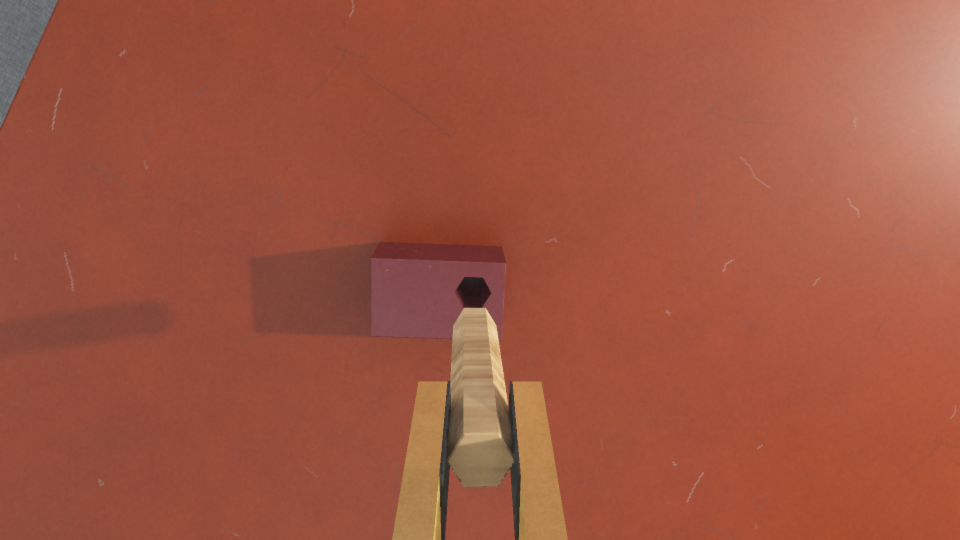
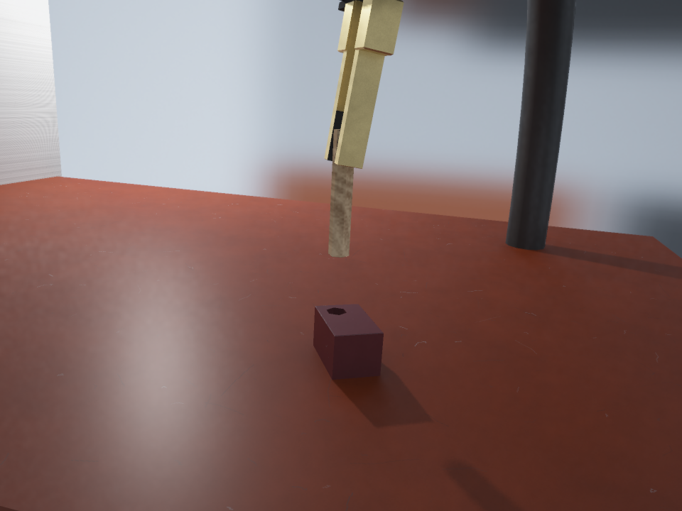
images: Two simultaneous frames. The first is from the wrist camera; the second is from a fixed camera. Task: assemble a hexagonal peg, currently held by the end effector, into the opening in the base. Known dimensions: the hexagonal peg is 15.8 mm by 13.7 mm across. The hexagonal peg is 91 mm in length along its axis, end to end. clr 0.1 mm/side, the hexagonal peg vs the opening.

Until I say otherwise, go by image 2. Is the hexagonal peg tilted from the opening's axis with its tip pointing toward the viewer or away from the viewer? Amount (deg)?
0°

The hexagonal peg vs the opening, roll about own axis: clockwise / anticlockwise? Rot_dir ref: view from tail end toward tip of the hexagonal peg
anticlockwise
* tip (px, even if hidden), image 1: [474, 325]
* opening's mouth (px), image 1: [473, 292]
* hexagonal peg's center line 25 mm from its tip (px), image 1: [475, 351]
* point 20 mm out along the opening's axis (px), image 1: [473, 306]
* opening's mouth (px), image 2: [336, 311]
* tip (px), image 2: [338, 255]
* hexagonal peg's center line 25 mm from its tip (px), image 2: [340, 222]
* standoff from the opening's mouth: 44.8 mm
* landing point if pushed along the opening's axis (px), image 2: [335, 311]
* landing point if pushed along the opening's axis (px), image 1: [473, 290]
